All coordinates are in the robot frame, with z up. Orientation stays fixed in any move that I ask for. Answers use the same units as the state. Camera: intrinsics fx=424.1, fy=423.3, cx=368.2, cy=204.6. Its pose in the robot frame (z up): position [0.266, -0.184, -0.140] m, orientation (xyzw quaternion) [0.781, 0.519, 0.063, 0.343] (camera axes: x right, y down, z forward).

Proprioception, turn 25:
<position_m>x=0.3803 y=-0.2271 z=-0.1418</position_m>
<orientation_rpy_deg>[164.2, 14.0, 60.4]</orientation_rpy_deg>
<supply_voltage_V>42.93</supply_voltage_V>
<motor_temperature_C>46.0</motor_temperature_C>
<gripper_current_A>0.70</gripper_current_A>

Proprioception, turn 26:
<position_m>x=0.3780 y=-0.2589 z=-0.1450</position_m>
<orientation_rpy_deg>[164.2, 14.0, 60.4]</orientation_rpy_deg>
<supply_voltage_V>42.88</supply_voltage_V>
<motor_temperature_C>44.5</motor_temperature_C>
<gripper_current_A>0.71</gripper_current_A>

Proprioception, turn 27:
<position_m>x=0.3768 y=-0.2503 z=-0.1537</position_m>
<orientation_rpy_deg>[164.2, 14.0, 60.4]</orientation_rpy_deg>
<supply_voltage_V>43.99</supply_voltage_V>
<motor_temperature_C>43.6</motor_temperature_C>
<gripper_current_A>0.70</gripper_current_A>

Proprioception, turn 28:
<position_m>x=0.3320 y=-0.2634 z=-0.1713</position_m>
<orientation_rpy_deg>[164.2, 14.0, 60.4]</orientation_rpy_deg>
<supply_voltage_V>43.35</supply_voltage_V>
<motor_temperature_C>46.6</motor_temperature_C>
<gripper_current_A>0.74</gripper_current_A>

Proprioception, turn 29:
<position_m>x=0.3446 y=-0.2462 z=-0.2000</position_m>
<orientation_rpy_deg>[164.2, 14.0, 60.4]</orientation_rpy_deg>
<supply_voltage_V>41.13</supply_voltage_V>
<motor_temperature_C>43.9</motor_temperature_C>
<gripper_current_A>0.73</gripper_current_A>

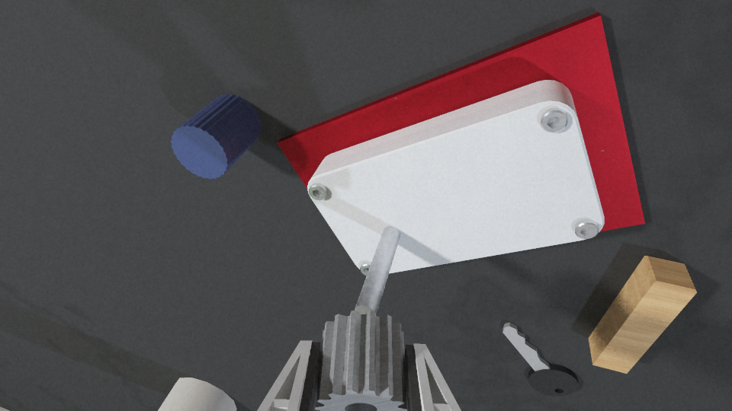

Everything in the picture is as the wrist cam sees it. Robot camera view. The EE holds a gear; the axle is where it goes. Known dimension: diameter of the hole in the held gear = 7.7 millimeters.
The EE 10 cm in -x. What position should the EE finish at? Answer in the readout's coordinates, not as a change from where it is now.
x=0.2446 y=-0.2462 z=-0.2000
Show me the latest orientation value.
[164.2, 14.0, 60.4]
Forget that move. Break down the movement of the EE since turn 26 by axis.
x=-0.0334 y=0.0127 z=-0.0550
